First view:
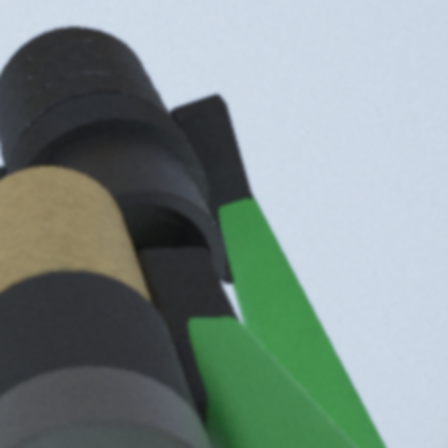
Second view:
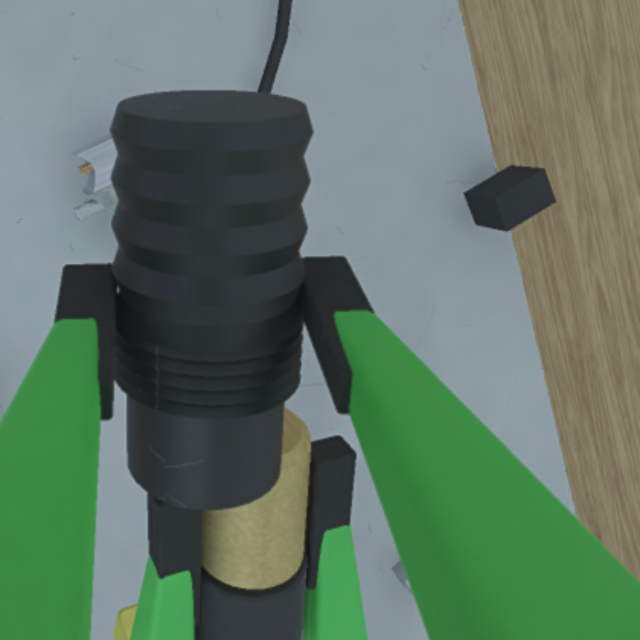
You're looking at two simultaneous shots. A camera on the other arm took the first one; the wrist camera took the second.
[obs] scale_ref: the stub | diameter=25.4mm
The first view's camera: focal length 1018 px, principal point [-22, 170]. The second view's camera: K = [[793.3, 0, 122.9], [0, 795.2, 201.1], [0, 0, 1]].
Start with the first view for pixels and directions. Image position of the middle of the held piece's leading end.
[133, 272]
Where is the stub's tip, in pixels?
[43, 234]
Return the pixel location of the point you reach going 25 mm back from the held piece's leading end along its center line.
[106, 197]
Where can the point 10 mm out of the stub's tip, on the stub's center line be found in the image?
[39, 207]
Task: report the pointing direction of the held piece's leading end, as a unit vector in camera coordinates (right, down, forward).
[0.07, 0.47, -0.88]
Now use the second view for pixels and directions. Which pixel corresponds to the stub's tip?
[251, 426]
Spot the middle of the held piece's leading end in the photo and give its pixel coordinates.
[203, 460]
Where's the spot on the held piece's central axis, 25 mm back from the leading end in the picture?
[205, 348]
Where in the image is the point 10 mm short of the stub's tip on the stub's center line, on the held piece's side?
[253, 387]
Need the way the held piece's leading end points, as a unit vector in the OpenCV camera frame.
[0.01, 0.96, 0.29]
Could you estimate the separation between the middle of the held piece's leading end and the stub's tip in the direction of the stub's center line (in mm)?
1.5
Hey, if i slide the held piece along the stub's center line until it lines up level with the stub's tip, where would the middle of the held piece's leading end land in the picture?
[203, 467]
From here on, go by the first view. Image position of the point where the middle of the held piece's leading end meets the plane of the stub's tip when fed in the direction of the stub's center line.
[134, 277]
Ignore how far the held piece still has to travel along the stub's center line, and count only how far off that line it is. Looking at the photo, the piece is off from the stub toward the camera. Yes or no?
No
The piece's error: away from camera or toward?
Away from the camera.
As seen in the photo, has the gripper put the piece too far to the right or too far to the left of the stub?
It has put it too far to the right.
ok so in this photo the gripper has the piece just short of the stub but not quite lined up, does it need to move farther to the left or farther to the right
farther to the left
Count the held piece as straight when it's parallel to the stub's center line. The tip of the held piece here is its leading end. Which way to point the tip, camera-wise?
Toward the camera.
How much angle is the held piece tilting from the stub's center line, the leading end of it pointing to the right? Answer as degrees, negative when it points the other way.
2
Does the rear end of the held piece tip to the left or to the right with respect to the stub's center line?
left
